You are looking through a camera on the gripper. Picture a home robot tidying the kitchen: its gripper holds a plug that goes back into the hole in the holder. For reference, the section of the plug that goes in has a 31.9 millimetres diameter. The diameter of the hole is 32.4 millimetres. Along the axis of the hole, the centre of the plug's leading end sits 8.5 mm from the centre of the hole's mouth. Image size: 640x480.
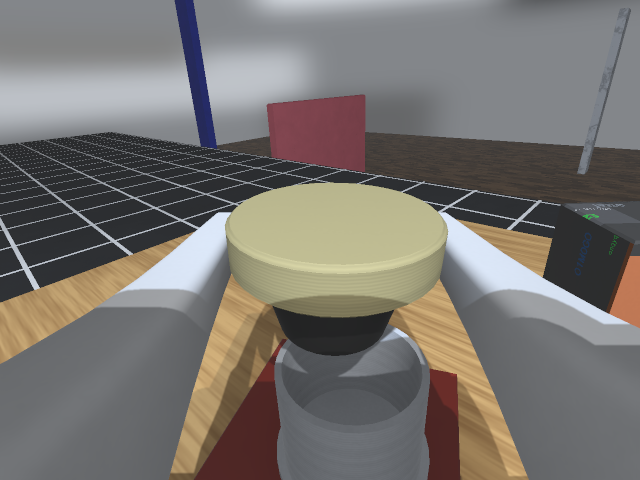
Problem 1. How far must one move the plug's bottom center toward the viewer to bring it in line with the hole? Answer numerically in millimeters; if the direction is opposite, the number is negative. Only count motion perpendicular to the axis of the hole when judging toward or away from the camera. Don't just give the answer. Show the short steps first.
Bottom at (332, 317), hole at (350, 362)
Gap along the axis ≈ 8.5 mm
Pushed straight in, it lands at (333, 344)
Its miss has a component of 18.0 px away from the viewer
Scale that way ≈ 2.96 px/mm
Offset = 18.0 / 2.96 = 6.1 mm
=> 6.1
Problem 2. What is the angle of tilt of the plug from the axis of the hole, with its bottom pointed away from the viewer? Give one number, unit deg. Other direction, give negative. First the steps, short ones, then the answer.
If it were straight, the plug would be seen about 53° from end-on
It's seen about 51° from end-on
Its back end leans 53 - 51 = 2° toward the viewer, so its bottom points away from the viewer
=> 2
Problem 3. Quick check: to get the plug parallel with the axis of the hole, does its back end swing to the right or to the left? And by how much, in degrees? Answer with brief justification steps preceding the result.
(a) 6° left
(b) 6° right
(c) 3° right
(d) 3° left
Bottom at (332, 317)
20 mm back along its center line: (334, 242)
If it were straight, that would be at (329, 241)
The difference has a component of 4.3 px to the right
At about 4.62 px/mm, that's 4.3 / 4.62 = 0.9 mm
Its back end leans asin(0.9 / 20) = 3° that way, so its bottom points to the left
=> d
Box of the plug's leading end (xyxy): [280, 287, 385, 355]
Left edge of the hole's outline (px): (282, 362)
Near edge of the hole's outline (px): (353, 425)
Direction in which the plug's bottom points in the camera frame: [0.01, 0.90, 0.43]
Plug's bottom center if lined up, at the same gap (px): (349, 333)
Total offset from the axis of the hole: 7.2 mm
